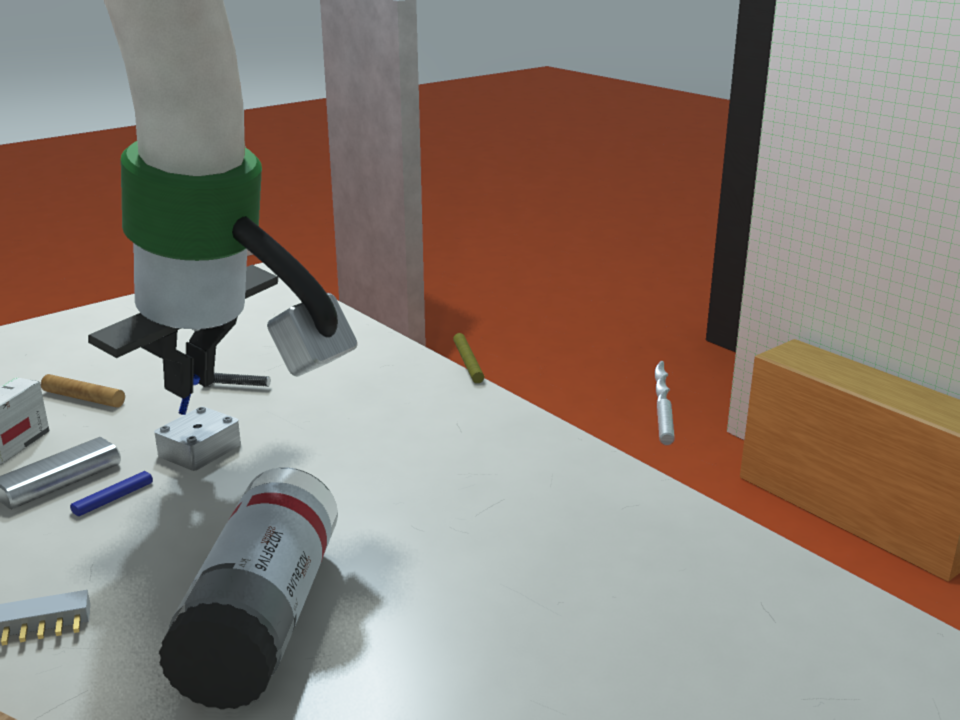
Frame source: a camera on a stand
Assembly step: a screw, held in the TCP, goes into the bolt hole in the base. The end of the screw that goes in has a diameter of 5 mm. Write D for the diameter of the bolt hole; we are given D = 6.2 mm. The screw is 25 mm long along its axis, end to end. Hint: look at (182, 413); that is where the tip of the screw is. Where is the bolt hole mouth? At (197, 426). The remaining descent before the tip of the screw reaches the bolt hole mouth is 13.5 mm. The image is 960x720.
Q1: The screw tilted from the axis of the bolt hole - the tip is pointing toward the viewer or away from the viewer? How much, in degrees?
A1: Hard to tell from this view: somewhere between 16.0° toward and 14.0° away. I'd look again from closer, or from another side.

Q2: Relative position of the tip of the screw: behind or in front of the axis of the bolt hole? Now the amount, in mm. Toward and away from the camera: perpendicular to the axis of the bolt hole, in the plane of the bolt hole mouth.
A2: in front, 6.3 mm

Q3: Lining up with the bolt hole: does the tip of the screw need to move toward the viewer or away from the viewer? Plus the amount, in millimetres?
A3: away, 6.3 mm

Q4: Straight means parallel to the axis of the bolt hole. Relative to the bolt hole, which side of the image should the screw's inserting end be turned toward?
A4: Right

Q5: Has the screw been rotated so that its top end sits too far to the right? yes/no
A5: yes

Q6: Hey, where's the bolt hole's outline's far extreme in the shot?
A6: (197, 423)

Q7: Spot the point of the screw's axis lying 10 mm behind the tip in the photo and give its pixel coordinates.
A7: (185, 398)

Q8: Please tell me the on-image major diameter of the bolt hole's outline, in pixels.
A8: 10 px

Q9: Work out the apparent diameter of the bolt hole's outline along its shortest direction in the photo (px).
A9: 5 px

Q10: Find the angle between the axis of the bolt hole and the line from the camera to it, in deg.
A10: 62.4°

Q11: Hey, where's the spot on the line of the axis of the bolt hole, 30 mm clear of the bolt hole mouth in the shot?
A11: (191, 383)

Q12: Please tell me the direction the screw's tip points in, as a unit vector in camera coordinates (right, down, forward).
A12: [-0.31, 0.92, 0.24]

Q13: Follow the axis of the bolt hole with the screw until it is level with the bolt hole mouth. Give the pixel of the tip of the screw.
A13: (184, 432)

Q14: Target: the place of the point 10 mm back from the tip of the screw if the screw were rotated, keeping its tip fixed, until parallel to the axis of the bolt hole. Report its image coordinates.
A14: (180, 399)

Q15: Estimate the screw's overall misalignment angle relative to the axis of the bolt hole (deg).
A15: 20.8°
